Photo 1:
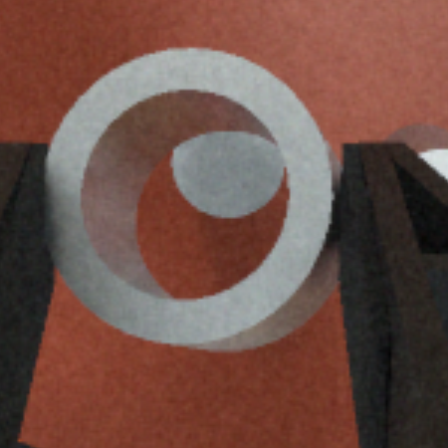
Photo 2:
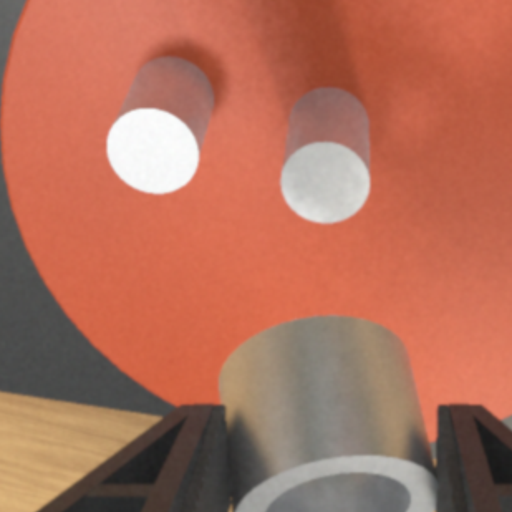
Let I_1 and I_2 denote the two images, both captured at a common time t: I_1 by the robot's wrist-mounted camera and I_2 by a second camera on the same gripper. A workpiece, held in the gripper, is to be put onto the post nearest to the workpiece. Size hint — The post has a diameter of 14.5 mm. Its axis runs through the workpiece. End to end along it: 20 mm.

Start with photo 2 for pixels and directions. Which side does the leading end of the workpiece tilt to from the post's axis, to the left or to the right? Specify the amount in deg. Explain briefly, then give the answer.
Leading end at [314, 374]
20 mm back along its center line: [338, 510]
If it were straight, that would be at [308, 477]
The difference has a component of 31.9 px to the right
At about 8.59 px/mm, that's 31.9 / 8.59 = 3.7 mm
Its rear end leans asin(3.7 / 20) = 11° that way, so its leading end points to the left
So: 11° left
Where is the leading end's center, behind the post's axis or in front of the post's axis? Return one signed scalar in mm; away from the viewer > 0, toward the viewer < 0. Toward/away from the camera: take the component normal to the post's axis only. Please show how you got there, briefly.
Leading end at [314, 374], post at [325, 183]
Gap along the axis ≈ 49.2 mm
Pushed straight on, it lands at [325, 198]
Its miss has a component of 15.0 px away from the viewer
Scale that way ≈ 5.51 px/mm
Offset = 15.0 / 5.51 = 2.7 mm
So: +2.7
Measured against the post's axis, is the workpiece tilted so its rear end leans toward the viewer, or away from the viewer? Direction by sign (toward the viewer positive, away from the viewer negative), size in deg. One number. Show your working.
Leading end at [314, 374]
20 mm back along its center line: [338, 510]
If it were straight, that would be at [308, 477]
The difference has a component of 38.4 px away from the viewer
At about 6.35 px/mm, that's 38.4 / 6.35 = 6.0 mm
Its rear end leans asin(6.0 / 20) = 17° that way, so its leading end points toward the viewer
So: -17
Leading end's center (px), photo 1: [225, 221]
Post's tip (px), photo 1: [228, 162]
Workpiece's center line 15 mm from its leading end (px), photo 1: [195, 201]
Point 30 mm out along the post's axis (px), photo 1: [226, 209]
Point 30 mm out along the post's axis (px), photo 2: [319, 278]
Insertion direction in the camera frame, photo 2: [0.00, -0.60, 0.80]
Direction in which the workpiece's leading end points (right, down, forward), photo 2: [-0.16, -0.81, 0.56]
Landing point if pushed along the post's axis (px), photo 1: [228, 141]
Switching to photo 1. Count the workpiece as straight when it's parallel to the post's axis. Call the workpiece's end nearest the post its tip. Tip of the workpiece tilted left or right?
Right
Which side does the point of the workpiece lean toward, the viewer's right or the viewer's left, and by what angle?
The viewer's right, 9°
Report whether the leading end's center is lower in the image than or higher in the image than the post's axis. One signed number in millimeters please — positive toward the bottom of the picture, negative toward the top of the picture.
-2.7
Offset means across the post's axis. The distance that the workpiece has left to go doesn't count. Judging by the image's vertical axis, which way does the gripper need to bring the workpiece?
Down
